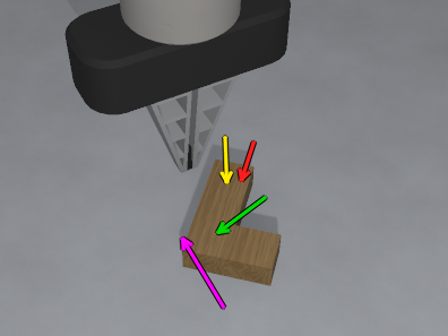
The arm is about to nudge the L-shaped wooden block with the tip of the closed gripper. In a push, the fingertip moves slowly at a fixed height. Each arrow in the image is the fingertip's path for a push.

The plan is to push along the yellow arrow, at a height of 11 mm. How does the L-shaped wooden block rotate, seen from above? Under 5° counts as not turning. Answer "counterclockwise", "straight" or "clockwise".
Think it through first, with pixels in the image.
The push goes from [225, 137] to [226, 181].
In the image, it goes mostly down.
The center of mass is at [228, 225].
The push's line passes through the center of mass.
Pushing down, through the center of mass, slides it with almost no turn.
Answer: straight
